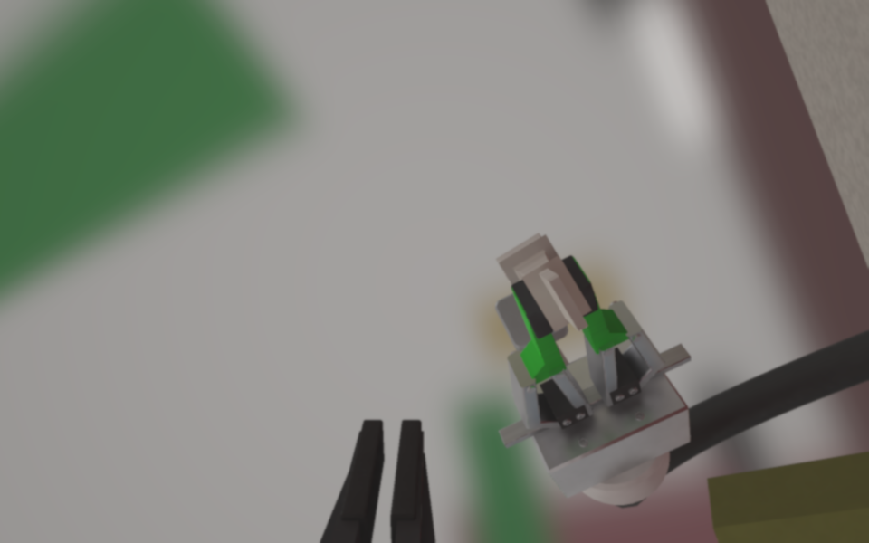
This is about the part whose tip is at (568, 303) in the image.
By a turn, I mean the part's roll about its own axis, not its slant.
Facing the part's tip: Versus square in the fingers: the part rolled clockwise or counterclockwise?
counterclockwise
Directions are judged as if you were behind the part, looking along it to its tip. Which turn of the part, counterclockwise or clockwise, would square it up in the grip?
counterclockwise
